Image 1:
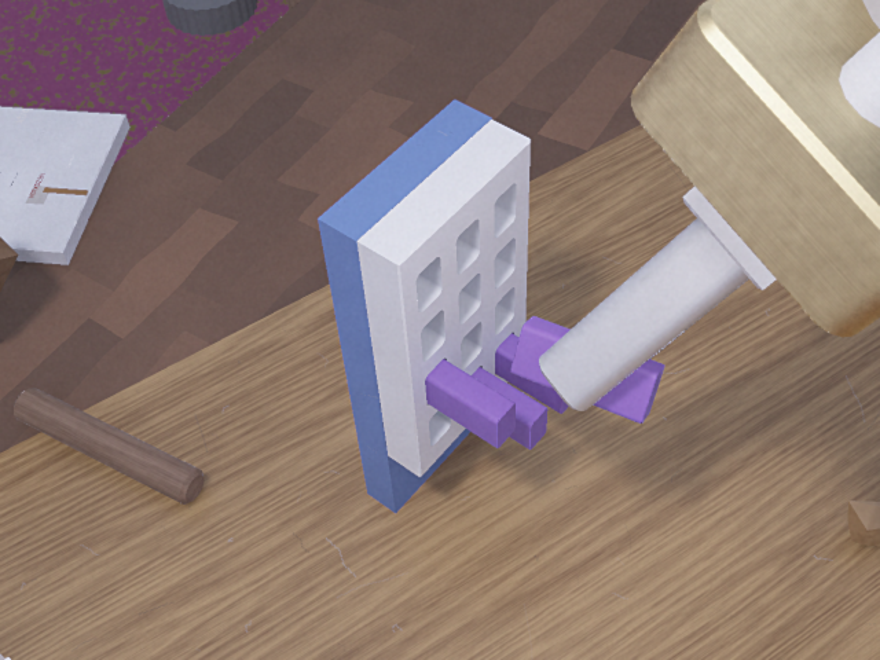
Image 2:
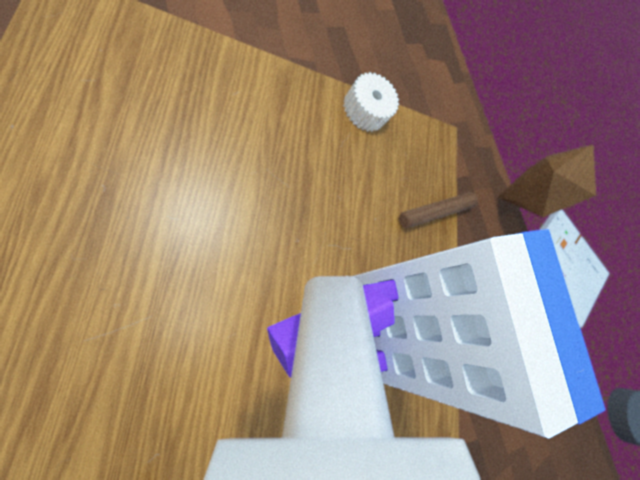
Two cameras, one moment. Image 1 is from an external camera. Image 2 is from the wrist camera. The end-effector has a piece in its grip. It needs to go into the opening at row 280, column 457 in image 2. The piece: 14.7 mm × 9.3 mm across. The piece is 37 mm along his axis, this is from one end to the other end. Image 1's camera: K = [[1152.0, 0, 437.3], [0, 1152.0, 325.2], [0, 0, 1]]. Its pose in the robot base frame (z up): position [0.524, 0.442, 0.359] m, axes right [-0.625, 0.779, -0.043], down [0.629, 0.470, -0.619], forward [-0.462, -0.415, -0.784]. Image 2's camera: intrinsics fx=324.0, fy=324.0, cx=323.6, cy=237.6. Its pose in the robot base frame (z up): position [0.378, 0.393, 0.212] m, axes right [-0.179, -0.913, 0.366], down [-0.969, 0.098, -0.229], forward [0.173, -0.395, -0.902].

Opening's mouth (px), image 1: [429, 284]
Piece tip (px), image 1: [521, 344]
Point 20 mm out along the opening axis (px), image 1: [488, 319]
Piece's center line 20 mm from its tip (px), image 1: [592, 371]
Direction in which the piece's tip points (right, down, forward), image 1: [-0.89, -0.34, 0.30]
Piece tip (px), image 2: [379, 303]
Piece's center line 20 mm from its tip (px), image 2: [327, 328]
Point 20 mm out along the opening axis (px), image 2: [411, 289]
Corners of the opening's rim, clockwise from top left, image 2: [438, 269], [470, 262], [479, 293], [445, 296]
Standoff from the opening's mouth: 28.8 mm
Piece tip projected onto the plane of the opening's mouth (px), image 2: [446, 289]
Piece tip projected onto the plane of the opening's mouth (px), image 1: [436, 294]
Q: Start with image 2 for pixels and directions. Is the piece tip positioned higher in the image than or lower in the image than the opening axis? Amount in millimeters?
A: 2.3 mm lower
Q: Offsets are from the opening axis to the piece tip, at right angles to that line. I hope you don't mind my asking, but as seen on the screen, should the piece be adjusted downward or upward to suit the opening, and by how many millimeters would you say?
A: Upward, 2.3 mm
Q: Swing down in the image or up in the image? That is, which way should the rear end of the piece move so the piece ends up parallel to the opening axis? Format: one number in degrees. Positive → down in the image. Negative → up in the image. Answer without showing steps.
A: -12
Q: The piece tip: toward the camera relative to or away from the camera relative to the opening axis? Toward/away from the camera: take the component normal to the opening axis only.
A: Away
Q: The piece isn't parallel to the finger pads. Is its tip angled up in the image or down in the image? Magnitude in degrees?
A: 7° up
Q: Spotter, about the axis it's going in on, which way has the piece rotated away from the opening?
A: Clockwise
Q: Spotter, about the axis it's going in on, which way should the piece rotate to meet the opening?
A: Counterclockwise
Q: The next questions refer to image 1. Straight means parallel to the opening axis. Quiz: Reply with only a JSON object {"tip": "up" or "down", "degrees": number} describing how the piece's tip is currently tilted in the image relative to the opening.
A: {"tip": "down", "degrees": 9}
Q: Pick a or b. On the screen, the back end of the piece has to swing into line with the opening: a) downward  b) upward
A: a
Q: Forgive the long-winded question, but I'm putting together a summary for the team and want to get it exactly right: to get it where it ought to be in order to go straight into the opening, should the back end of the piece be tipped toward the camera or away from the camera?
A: Toward
